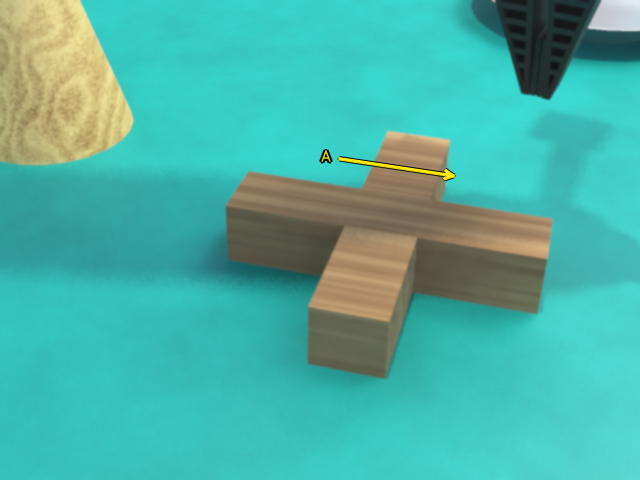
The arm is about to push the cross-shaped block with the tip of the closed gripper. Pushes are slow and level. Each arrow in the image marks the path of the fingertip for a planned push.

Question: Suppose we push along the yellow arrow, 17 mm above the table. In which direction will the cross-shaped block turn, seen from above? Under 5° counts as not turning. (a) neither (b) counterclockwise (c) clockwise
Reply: c
